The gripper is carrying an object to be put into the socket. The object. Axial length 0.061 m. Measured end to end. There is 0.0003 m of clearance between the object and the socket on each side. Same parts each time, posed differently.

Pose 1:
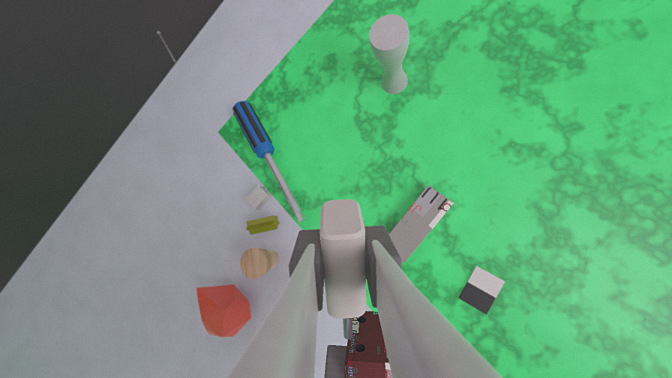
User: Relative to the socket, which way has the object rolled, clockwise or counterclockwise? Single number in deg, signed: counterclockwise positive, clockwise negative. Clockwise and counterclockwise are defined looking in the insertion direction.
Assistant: +9
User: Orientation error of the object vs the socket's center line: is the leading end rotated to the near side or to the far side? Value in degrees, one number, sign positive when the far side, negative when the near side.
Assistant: +10
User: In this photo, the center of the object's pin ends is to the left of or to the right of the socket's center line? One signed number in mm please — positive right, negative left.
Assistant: -6.8
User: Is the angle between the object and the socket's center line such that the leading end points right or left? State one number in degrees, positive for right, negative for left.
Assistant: 0
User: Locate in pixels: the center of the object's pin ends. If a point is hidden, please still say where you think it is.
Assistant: (347, 319)

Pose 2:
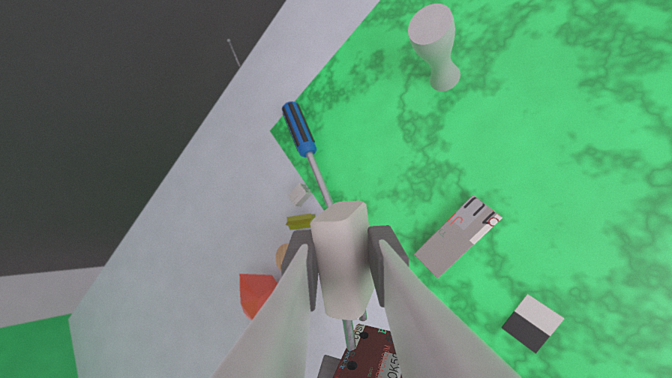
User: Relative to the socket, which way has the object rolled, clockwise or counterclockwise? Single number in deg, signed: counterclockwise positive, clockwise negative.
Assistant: +1
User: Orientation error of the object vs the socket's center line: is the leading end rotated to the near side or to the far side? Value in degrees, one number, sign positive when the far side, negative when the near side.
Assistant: -2
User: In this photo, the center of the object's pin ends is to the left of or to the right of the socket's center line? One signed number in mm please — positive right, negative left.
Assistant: 0.0
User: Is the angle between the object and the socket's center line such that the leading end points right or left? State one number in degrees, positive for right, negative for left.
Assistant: +5
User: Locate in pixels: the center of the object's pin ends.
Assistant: (357, 332)

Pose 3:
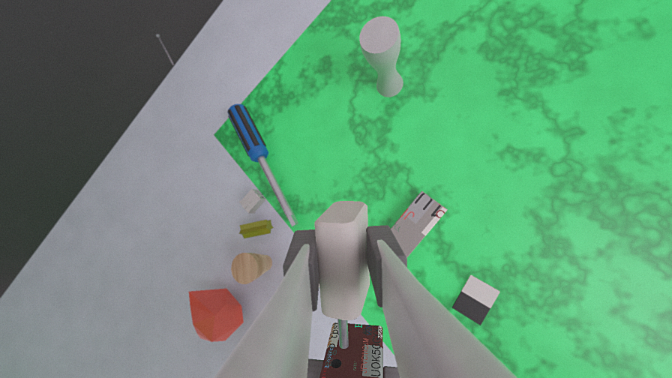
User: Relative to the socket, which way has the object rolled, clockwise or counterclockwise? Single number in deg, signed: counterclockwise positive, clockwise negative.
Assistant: -7
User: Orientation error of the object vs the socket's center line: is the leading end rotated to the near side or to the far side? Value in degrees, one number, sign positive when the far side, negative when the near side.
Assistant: 0
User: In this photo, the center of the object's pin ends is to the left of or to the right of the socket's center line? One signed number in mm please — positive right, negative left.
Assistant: +5.2
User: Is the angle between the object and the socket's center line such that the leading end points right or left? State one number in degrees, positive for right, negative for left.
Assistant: 0
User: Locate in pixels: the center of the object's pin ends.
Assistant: (349, 330)

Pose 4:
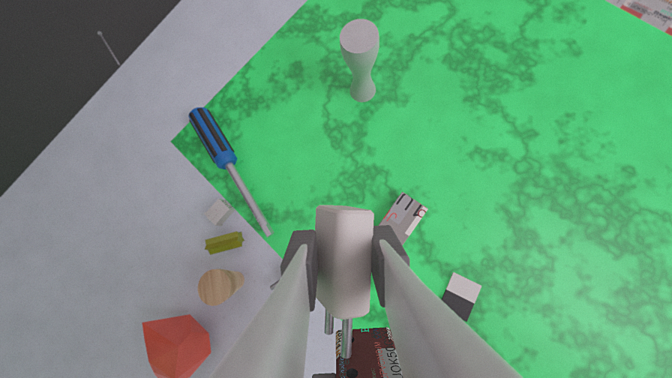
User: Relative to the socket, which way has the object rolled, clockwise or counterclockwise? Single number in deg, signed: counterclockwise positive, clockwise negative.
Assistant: +23
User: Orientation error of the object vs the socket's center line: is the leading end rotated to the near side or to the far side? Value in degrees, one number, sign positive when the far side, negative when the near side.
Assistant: -10
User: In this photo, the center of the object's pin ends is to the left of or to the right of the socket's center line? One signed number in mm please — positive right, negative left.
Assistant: -5.9
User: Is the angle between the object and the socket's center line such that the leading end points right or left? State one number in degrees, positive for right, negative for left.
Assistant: -6
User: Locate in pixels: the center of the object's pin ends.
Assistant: (336, 343)

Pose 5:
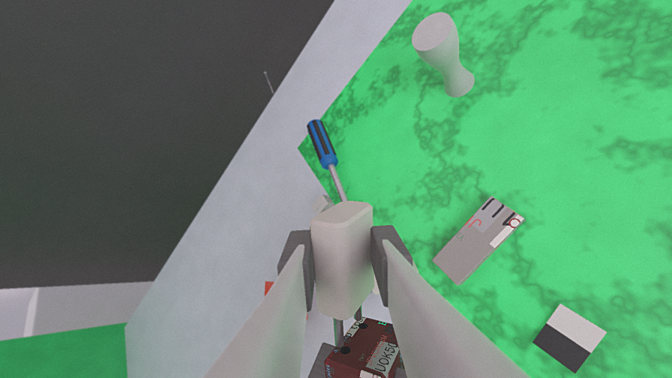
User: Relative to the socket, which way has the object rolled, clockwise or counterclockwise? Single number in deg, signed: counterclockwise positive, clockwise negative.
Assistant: 0
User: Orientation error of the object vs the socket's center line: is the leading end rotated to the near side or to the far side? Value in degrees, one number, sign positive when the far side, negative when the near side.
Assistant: +6
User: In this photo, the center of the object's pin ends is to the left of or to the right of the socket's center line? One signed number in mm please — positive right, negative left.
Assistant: -2.3
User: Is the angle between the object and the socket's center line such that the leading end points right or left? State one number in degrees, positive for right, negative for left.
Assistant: -2
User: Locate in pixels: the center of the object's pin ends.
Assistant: (349, 330)
